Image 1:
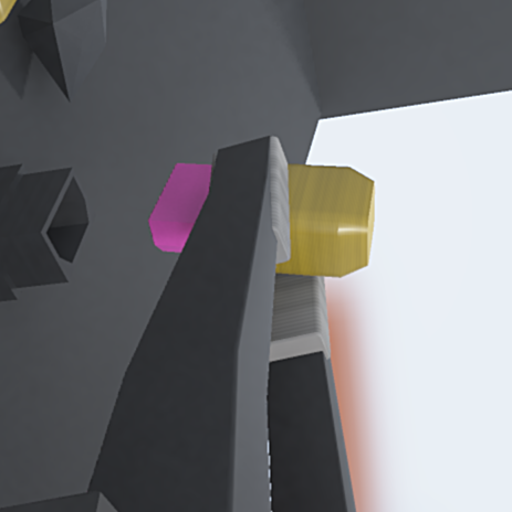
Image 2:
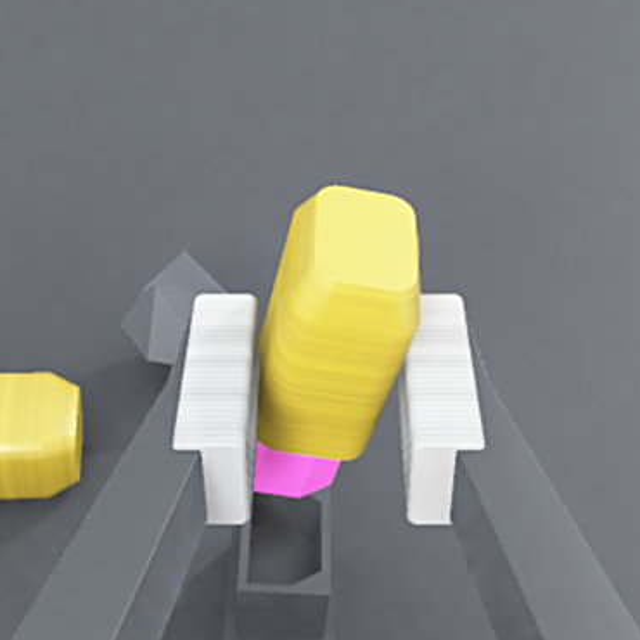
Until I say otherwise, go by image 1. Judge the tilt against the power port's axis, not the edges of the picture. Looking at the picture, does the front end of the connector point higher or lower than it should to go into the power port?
higher
